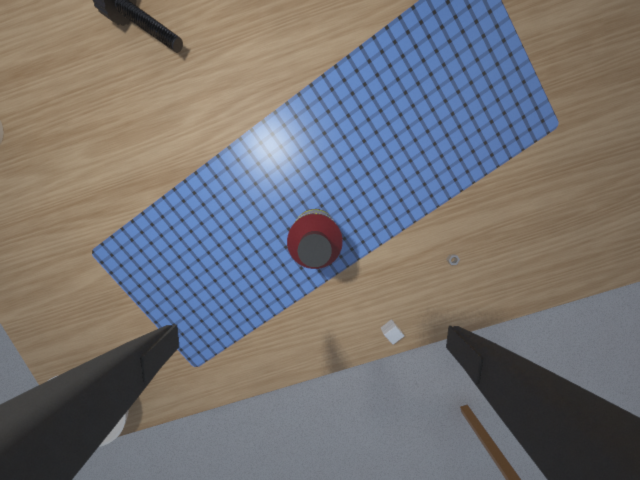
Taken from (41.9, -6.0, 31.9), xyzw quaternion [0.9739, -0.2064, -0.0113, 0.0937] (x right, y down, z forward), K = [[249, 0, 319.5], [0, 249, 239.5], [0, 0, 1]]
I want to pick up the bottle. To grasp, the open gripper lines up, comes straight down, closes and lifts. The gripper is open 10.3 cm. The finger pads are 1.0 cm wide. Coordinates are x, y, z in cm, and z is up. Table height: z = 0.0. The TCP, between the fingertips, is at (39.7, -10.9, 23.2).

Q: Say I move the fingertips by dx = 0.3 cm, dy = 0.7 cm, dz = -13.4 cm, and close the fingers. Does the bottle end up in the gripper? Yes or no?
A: Yes
